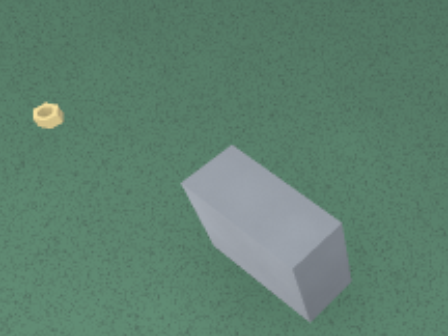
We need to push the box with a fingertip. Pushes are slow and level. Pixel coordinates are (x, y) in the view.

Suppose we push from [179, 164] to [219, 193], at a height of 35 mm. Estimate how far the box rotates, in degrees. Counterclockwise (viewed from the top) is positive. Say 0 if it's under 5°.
0
